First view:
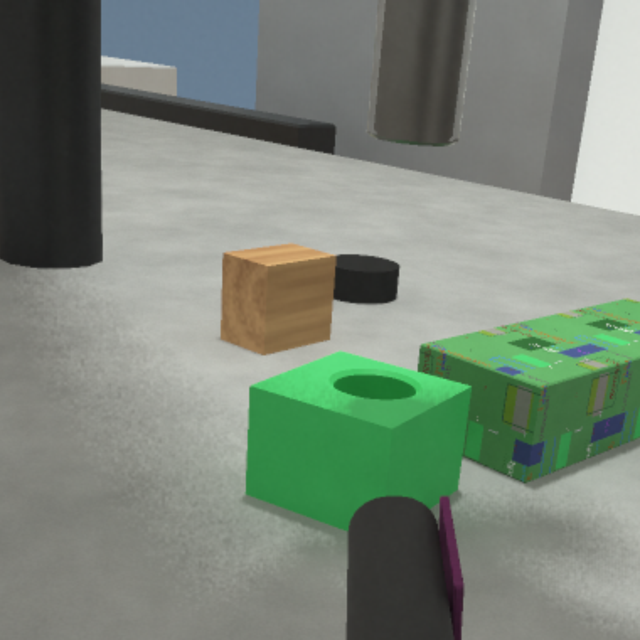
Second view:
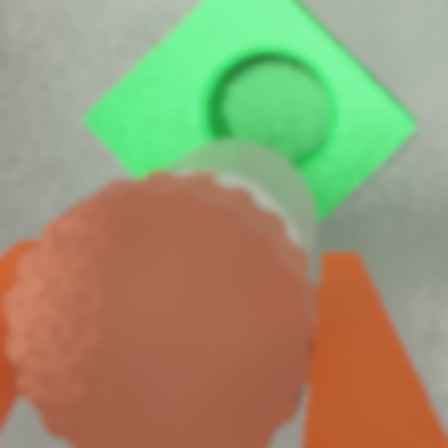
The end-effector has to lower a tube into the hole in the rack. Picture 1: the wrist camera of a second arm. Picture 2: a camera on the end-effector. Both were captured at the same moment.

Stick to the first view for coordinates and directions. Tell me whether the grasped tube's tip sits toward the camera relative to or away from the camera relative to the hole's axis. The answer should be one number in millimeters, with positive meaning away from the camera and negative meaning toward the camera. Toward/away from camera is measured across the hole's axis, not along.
-10.1
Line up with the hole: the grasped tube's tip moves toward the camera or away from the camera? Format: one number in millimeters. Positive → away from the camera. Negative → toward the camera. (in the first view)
10.1
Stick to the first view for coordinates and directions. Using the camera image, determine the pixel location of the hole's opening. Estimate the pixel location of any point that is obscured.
(375, 383)
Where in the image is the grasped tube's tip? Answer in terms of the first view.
(412, 139)
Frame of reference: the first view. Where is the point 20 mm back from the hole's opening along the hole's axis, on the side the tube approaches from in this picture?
(381, 320)
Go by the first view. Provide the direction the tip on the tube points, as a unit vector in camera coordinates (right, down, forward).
[-0.09, 0.90, 0.43]
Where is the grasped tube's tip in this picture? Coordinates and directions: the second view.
(234, 218)
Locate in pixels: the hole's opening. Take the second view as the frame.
(267, 114)
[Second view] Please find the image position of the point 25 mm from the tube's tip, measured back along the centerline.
(215, 248)
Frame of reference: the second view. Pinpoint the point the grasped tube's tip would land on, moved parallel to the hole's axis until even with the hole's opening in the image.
(272, 165)
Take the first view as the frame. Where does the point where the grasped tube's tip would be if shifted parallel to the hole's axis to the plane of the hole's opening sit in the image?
(386, 395)
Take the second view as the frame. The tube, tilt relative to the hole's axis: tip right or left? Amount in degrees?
0 degrees
